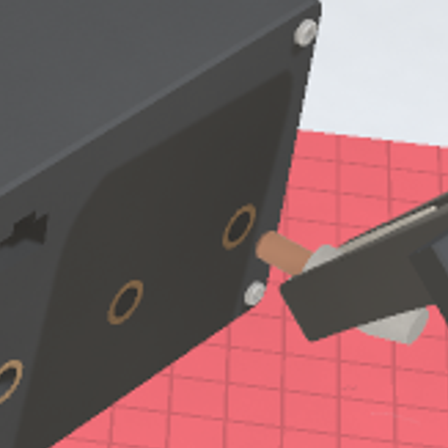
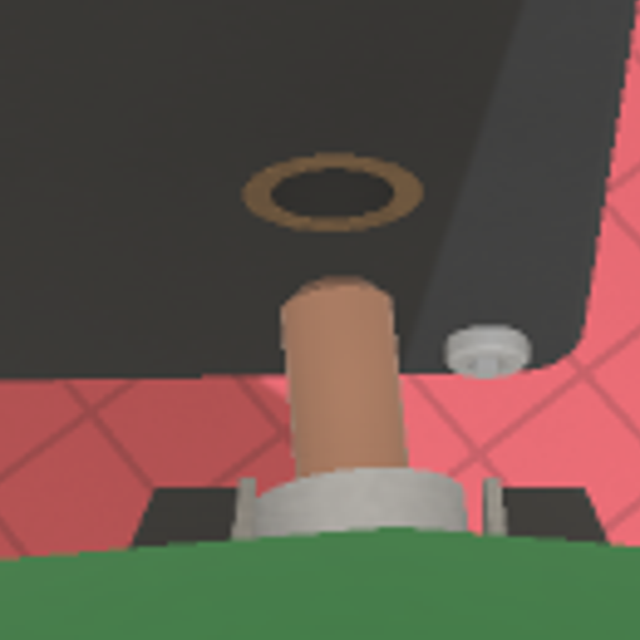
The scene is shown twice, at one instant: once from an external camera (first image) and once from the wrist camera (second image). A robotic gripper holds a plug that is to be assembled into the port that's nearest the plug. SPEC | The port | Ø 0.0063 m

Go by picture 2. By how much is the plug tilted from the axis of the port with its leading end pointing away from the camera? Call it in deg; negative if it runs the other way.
-1
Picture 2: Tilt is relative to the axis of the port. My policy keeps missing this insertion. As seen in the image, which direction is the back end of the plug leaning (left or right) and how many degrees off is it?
Right, 4 degrees
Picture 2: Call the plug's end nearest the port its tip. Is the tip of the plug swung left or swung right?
It's swung left.
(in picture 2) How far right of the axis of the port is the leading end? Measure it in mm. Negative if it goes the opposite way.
0
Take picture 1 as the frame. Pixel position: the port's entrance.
[239, 226]
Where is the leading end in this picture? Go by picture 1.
[261, 242]
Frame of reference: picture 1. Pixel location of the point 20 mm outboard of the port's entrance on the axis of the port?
[328, 281]
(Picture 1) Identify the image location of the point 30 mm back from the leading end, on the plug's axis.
[406, 320]
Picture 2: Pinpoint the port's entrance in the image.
[332, 193]
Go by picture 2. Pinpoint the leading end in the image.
[334, 292]
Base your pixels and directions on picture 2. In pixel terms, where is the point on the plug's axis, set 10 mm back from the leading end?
[354, 484]
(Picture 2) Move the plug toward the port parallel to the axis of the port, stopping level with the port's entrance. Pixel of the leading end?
[333, 195]
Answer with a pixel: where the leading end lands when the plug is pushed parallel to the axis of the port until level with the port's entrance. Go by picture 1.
[238, 227]
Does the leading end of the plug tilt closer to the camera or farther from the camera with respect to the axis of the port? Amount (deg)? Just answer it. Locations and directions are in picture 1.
Closer, 4 degrees
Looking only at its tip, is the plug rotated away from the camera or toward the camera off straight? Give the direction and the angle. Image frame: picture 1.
Toward the camera, 4°
